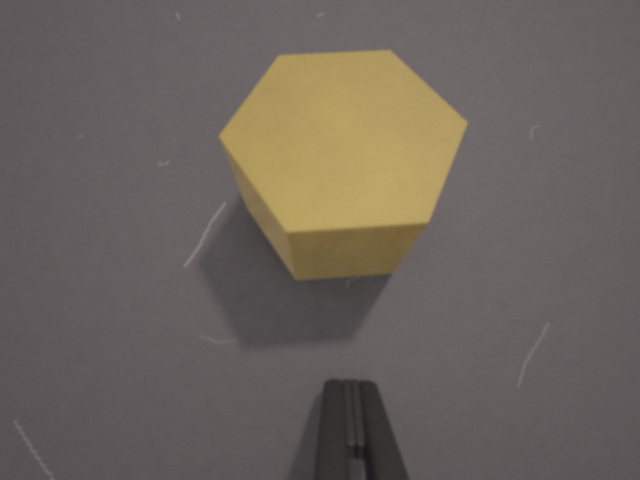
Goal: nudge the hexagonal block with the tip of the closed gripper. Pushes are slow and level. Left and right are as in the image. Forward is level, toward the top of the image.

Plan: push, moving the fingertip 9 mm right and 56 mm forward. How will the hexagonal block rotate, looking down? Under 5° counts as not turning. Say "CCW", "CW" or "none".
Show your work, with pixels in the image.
The push goes from [349, 385] to [368, 219].
In the image, it goes mostly up.
The center of mass is at [340, 172]. Projected to the push's height, it's at [337, 197].
The push's line passes right of the center of mass.
Pushing up, right of the center of mass, turns it counterclockwise.
Answer: CCW

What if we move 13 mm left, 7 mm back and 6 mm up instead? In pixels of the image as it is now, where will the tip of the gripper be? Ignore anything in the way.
[305, 412]

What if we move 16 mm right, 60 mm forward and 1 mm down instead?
[387, 209]
